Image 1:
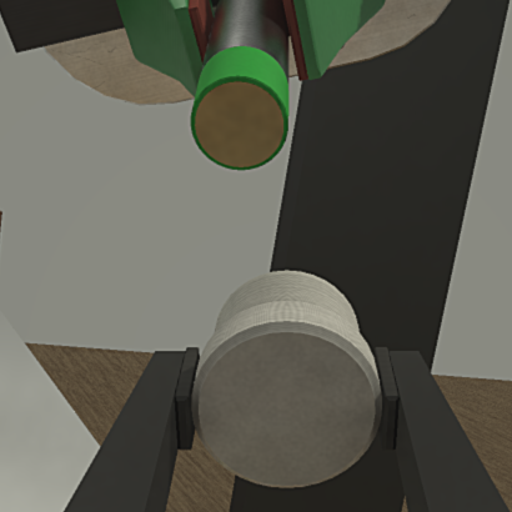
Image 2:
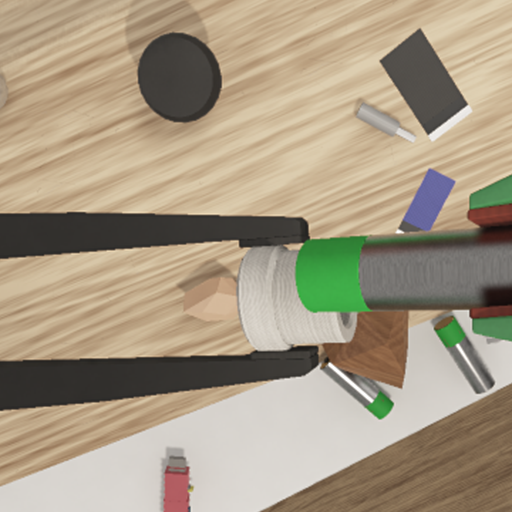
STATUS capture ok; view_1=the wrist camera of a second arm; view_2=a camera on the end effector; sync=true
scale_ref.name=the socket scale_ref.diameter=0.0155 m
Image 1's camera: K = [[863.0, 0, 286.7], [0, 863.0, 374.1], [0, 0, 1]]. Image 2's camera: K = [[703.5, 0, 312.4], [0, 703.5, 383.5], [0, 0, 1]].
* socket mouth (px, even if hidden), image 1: [286, 338]
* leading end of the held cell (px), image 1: [239, 125]
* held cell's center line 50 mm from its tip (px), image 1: [251, 21]
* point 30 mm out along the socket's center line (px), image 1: [286, 273]
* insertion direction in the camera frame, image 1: [0.00, 0.46, -0.89]
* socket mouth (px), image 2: [346, 294]
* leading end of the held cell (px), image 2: [311, 276]
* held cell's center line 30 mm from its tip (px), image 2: [460, 269]
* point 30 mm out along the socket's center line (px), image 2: [472, 287]
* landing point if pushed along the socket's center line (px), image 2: [304, 276]
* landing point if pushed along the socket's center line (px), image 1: [238, 127]
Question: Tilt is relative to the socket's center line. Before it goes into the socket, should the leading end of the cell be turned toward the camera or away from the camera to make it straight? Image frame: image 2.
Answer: toward
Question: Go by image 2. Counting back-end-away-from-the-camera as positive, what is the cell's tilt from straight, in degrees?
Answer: -11 degrees
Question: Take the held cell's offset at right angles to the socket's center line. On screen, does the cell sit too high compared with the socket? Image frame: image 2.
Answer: Yes
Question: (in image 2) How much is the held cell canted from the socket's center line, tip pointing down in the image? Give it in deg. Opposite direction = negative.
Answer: -1
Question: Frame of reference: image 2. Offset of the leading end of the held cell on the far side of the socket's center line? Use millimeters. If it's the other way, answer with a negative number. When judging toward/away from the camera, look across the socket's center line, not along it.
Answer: -33.8
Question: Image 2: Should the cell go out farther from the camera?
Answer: Yes
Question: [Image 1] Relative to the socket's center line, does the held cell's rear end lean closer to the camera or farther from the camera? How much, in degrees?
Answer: closer, 11 deg
